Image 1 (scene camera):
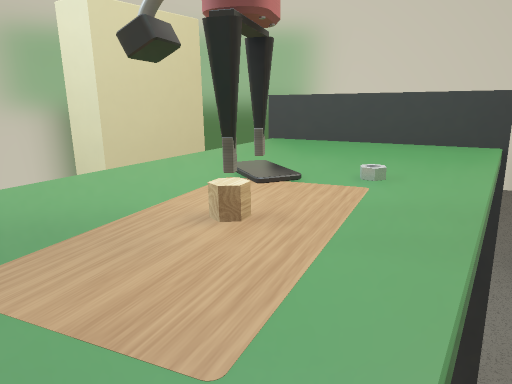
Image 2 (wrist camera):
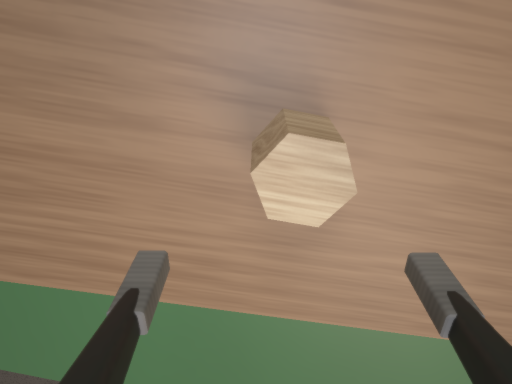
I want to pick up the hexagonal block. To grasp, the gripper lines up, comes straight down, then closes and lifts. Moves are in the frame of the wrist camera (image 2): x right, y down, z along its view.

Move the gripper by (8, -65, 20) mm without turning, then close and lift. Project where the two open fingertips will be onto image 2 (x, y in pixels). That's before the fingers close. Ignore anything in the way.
(202, 88) and (403, 89)

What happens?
The fingers miss it, and close on air.

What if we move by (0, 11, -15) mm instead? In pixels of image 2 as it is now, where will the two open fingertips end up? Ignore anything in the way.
(156, 306) and (428, 309)

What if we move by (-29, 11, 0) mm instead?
(84, 293) and (320, 295)

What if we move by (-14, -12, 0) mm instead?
(127, 226) and (363, 228)
